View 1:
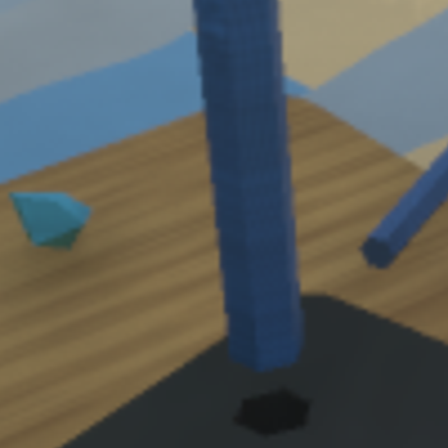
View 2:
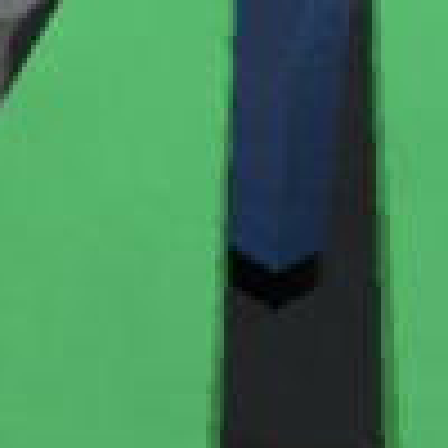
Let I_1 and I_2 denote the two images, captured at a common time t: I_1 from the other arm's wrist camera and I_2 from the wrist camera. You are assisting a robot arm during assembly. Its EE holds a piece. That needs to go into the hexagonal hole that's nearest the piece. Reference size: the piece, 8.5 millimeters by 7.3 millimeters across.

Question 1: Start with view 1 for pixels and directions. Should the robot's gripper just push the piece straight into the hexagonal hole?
Yes. It's lined up and straight, so push it straight in.
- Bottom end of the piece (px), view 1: (266, 349)
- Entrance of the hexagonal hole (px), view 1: (272, 411)
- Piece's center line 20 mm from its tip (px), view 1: (252, 184)
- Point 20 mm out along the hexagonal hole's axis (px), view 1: (259, 254)
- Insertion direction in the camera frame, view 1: [0.04, 0.74, 0.67]
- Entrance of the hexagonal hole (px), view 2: (274, 254)
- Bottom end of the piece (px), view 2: (277, 218)
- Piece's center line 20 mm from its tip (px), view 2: (284, 116)
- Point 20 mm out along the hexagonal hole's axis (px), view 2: (281, 158)
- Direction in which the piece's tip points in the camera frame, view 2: [0.02, 0.58, 0.82]
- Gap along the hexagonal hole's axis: 8.1 mm
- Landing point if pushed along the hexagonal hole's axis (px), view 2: (274, 255)
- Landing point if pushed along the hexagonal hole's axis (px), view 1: (272, 410)
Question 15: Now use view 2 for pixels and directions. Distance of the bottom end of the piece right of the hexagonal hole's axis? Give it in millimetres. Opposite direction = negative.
0.0
